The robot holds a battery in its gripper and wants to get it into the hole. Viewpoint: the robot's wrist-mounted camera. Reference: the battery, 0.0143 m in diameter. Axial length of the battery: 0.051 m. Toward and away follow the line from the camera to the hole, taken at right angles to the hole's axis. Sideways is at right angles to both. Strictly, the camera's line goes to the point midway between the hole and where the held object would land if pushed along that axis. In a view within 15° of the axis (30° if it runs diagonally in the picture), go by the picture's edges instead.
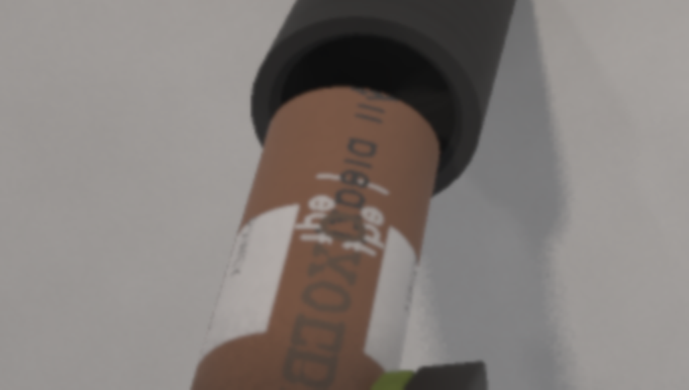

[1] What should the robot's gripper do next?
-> Swing the battery's back end 6 deg left and 13 deg to the near side, pivoting on its tip. Then push it straight in.
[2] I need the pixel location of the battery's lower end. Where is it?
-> (354, 143)
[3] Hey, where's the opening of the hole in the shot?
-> (366, 116)
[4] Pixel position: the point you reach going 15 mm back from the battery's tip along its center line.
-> (320, 286)
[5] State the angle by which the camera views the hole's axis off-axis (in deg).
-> 35
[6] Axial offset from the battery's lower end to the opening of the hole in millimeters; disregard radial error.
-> 3.7 mm
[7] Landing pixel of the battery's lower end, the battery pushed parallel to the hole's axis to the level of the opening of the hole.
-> (364, 119)
